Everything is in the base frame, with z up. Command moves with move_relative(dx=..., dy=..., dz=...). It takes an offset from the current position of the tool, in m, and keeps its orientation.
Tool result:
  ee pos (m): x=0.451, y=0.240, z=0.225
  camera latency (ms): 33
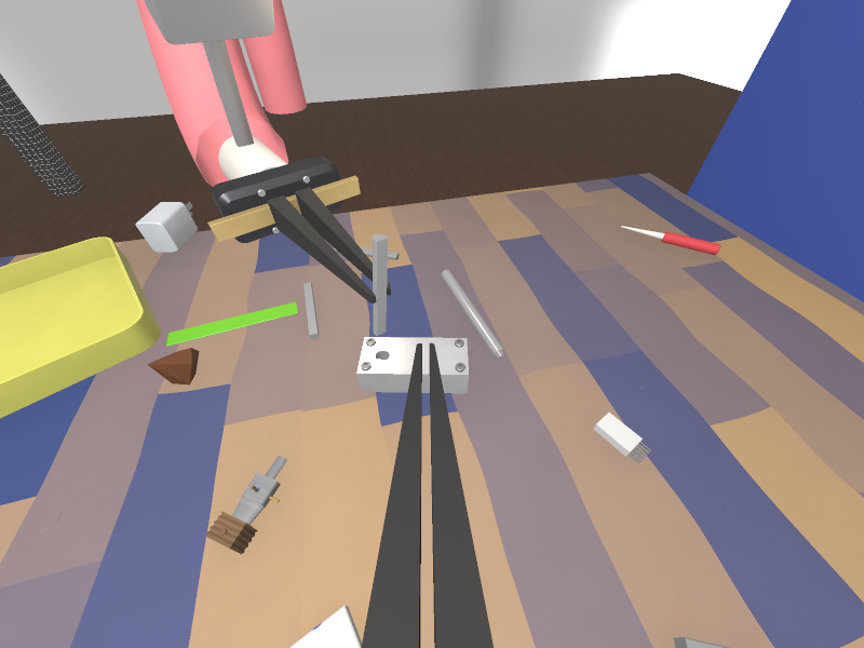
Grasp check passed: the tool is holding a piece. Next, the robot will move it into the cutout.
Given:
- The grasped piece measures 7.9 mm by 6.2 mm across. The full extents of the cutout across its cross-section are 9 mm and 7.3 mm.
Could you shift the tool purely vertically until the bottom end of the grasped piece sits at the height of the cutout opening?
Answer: move_relative(dx=0.000, dy=0.000, dz=-0.022)
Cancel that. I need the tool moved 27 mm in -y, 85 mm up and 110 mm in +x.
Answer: move_relative(dx=0.110, dy=-0.027, dz=0.085)
